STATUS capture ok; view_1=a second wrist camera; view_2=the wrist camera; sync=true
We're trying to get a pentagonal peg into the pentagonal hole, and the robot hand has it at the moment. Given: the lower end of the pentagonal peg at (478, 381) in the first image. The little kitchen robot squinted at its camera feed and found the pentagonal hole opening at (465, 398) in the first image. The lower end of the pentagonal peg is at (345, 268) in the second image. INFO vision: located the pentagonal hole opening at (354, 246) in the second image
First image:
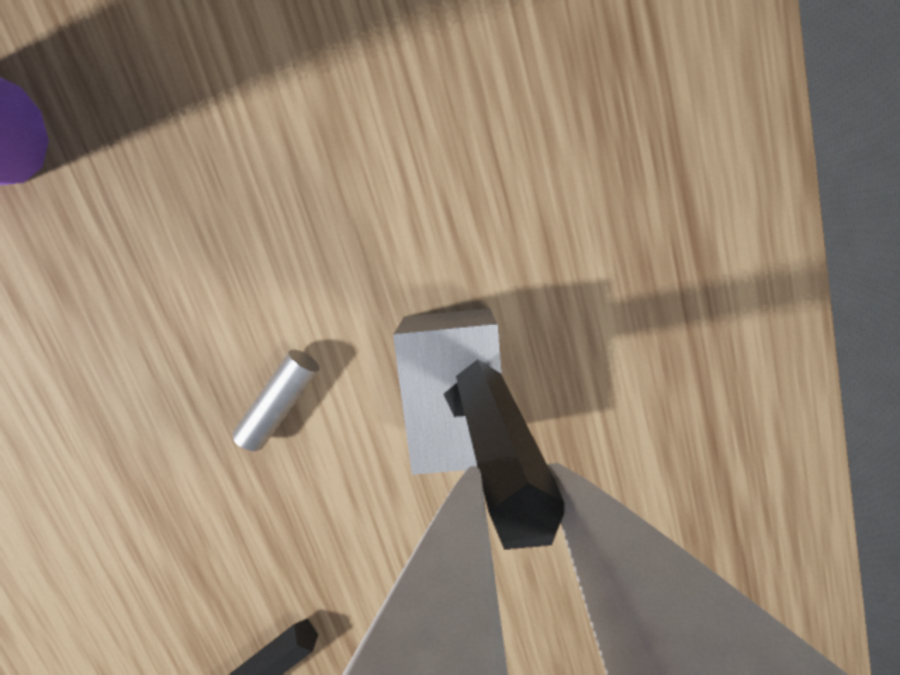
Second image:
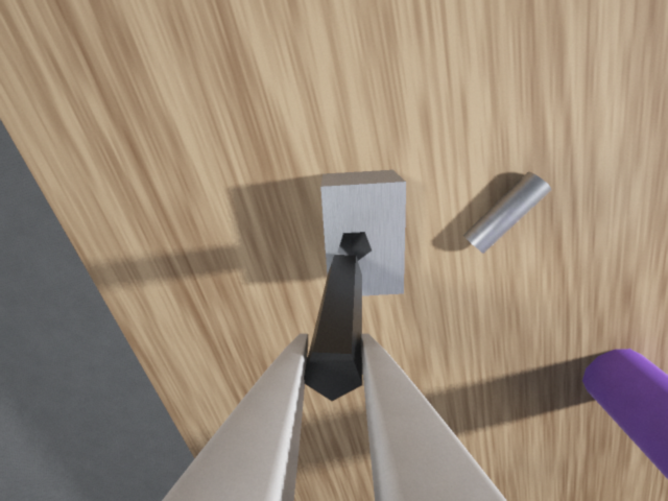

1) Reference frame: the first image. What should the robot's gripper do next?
Swing the pentagonal peg's tail end 5° to the left and 3° nearer to the camera, pivoting on its tip. Roll it 3° anticlockwise, as seen from its tail end. Move the pentagonal peg 7 mm to the left and 11 mm further from the camera. Then guide it straight in.
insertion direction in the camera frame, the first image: [0.01, -0.23, 0.97]
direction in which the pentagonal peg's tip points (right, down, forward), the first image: [-0.08, -0.28, 0.96]
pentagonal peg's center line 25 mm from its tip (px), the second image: (342, 285)
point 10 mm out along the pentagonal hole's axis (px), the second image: (355, 252)
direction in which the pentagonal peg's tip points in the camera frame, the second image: [0.08, -0.32, 0.94]
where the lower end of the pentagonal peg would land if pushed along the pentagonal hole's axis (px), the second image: (344, 263)
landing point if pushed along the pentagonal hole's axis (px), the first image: (477, 375)
